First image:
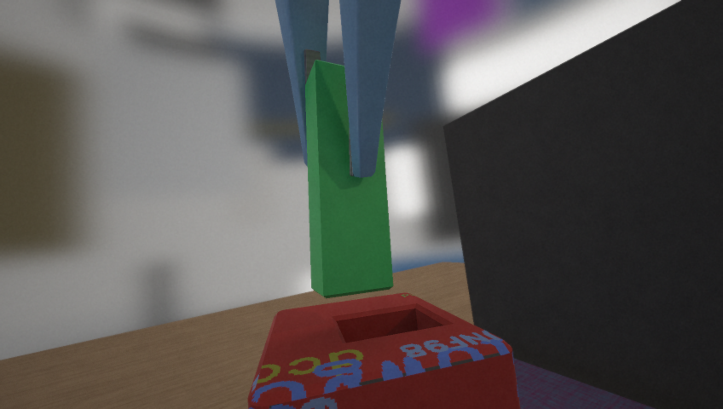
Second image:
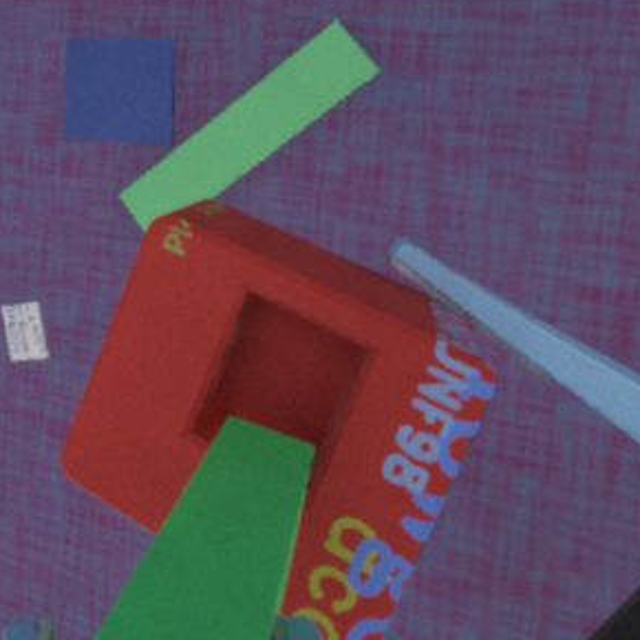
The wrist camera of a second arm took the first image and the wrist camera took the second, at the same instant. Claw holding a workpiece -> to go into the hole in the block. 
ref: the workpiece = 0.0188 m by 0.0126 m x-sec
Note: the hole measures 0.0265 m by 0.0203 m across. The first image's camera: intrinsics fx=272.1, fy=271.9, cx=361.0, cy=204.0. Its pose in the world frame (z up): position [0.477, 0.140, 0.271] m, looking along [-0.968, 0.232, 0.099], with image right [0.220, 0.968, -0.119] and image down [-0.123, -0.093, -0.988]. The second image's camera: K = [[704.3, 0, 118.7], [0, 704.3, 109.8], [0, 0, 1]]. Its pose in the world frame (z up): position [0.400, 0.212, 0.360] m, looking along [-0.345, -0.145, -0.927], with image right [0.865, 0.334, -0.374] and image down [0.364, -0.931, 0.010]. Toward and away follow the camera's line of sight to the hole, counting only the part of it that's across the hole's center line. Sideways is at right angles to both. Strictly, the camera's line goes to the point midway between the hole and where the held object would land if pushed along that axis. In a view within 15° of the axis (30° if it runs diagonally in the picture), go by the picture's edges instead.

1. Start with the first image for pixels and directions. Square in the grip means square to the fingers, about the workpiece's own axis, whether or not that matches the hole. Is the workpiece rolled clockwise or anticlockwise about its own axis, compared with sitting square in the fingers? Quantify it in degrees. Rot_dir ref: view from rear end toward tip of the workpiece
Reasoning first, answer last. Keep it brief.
Across its tip, its midline runs from [320, 294] to [379, 286]
Square in the fingers, that would run from [323, 295] to [375, 285]
So it's rolled about 14° clockwise
Answer: Clockwise, 14 deg
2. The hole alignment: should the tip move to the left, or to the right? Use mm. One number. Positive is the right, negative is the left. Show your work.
Tip at [351, 290], hole at [386, 319]
Gap along the axis ≈ 10.0 mm
Pushed straight in, it lands at [354, 329]
Its miss has a component of 32.9 px to the left
Scale that way ≈ 3.64 px/mm
Offset = 32.9 / 3.64 = 9.0 mm
Answer: 9.0
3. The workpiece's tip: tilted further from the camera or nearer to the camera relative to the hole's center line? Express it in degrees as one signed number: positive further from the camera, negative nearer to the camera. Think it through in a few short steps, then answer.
If it were straight, the workpiece would be seen about 79° from end-on
It's seen about 80° from end-on
Its rear end leans 80 - 79 = 1° further from the camera, so its tip points nearer to the camera
Answer: -1
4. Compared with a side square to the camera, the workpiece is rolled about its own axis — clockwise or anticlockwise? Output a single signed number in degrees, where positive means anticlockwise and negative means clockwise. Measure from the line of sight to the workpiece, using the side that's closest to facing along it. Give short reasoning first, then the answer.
Across its tip, its midline runs from [320, 294] to [379, 286]
Square to the camera, that would run from [319, 292] to [383, 288]
So it's rolled about 21° anticlockwise
Answer: 21
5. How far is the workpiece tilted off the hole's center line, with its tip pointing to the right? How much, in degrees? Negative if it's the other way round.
-2
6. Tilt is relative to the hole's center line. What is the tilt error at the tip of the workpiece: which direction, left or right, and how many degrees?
Left, 2°
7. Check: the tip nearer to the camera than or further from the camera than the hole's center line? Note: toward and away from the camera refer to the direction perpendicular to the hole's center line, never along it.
Nearer
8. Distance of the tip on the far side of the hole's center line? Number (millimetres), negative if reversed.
-5.4
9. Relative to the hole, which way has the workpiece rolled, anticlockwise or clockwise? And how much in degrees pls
Anticlockwise, 10 deg
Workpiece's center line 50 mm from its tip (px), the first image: [342, 113]
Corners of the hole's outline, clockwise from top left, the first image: [335, 317], [415, 304], [447, 323], [346, 340]
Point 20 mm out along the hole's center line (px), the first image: [380, 249]
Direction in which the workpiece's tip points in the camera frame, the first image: [0.05, 0.99, -0.12]
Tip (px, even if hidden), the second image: [259, 490]
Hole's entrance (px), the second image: [274, 395]
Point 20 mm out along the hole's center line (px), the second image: [251, 448]
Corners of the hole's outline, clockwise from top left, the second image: [246, 292], [369, 352], [304, 501], [188, 434]
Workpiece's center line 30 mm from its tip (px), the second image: [211, 614]
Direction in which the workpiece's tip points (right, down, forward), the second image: [0.36, 0.06, 0.93]
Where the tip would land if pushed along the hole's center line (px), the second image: [270, 460]
